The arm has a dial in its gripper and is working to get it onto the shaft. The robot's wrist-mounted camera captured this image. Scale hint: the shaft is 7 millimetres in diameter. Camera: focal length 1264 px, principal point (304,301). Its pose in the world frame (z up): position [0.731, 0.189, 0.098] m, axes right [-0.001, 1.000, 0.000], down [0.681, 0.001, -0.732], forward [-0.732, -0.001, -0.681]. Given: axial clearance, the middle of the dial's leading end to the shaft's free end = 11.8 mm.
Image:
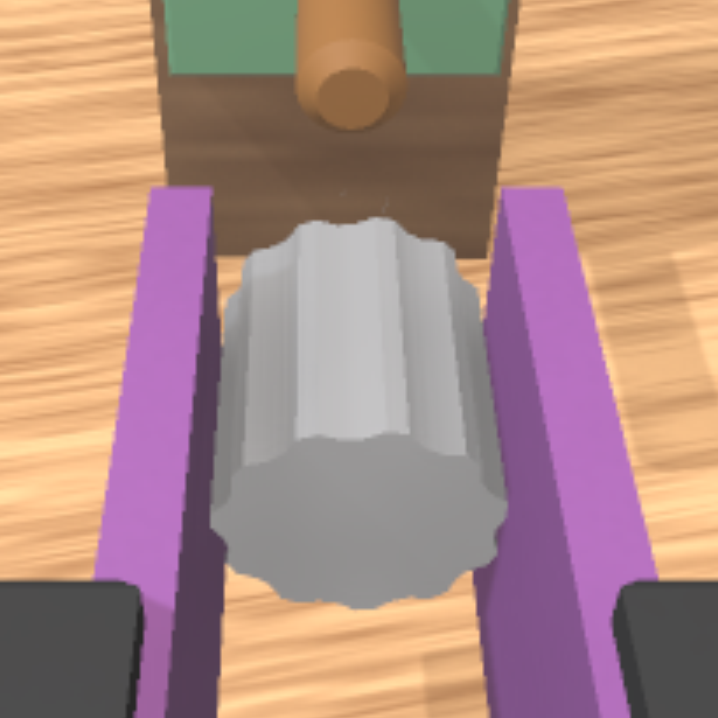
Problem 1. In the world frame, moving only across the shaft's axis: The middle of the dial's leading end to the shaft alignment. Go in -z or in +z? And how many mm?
+z, 7.1 mm
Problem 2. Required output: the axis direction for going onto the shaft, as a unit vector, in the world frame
[-1.00, 0.00, 0.00]
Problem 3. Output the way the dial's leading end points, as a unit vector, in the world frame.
[-1.00, 0.00, 0.01]
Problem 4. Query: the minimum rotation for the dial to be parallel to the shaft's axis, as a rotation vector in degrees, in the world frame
[0, -1, 0]
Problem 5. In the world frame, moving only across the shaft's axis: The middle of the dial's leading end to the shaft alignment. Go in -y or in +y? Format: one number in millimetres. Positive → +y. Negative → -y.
0.1
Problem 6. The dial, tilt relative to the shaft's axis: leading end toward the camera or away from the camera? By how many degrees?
Toward, 1°
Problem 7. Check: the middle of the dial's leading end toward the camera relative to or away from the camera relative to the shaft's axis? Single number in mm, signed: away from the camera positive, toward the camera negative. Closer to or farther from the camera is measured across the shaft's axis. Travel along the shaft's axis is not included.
7.1
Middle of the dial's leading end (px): (352,313)
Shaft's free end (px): (352,99)
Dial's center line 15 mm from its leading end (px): (359,522)
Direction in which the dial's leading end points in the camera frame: [0.00, -0.69, 0.72]
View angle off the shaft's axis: 34°
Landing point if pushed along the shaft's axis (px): (347,189)
